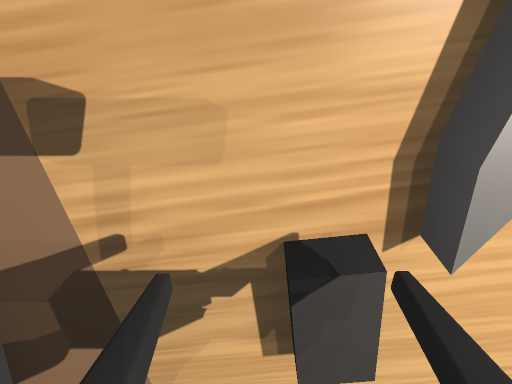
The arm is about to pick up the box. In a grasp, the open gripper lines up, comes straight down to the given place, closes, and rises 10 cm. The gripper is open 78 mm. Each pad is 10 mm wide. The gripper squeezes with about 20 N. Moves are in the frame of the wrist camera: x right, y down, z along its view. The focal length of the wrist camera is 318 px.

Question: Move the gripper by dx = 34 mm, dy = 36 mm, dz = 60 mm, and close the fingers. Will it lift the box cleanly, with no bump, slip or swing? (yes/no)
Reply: yes

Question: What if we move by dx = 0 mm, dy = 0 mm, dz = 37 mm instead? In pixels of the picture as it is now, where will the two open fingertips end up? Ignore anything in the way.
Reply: (192, 259) and (359, 258)

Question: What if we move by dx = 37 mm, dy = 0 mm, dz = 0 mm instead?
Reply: (276, 281) and (497, 279)

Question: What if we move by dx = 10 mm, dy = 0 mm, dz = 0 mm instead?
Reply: (200, 281) and (421, 279)

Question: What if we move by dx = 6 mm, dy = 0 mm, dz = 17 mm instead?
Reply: (196, 270) and (389, 268)
